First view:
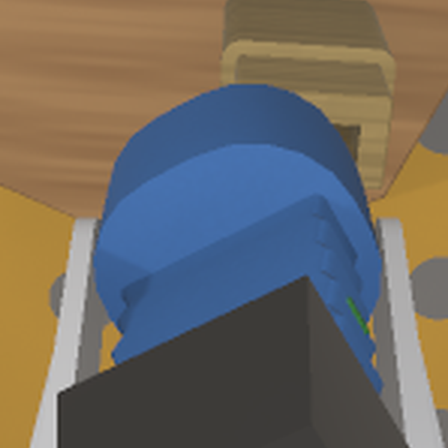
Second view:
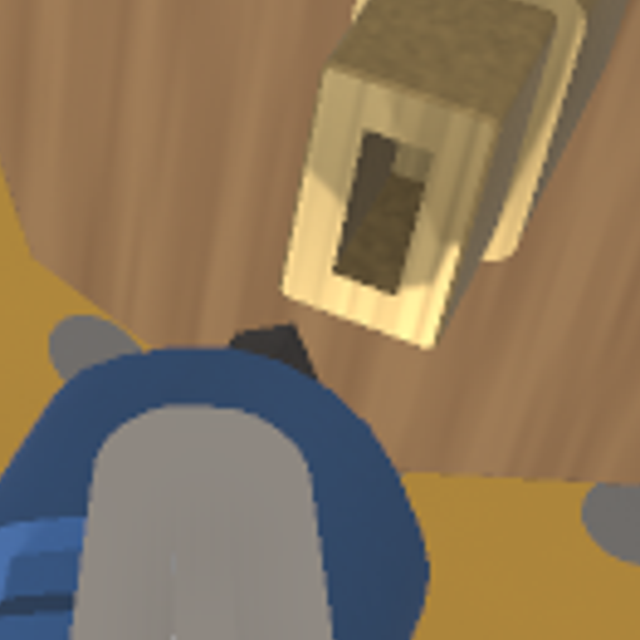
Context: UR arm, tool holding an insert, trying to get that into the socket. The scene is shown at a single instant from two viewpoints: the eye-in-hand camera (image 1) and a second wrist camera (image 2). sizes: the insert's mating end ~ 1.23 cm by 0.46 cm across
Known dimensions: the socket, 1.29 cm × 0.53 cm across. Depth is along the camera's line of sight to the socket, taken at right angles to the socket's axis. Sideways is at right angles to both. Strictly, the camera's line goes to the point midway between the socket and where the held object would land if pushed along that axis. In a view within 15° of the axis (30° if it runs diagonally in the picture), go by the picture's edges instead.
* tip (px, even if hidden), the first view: (236, 154)
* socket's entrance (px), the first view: (310, 141)
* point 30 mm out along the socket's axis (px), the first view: (324, 237)
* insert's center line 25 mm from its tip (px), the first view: (237, 247)
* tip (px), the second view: (296, 392)
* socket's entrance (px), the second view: (380, 215)
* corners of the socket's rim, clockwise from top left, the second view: (364, 128), (433, 153), (396, 297), (331, 273)
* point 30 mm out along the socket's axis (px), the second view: (228, 475)
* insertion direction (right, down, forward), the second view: [0.38, -0.70, 0.61]
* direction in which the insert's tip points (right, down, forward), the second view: [0.35, -0.70, 0.62]
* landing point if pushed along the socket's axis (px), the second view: (340, 315)
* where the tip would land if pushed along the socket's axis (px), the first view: (236, 127)

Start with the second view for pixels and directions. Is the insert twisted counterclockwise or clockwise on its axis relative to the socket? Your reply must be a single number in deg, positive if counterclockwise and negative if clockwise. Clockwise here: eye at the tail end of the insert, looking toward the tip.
+32

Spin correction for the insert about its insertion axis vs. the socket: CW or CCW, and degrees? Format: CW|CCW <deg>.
CW 32

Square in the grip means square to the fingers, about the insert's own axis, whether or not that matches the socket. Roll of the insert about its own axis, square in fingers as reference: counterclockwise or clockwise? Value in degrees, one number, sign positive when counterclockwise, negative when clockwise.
+28

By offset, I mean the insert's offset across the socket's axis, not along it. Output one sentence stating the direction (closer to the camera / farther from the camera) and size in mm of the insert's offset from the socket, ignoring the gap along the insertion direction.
The insert is 10 mm farther from the camera.

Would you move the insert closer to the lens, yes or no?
Yes
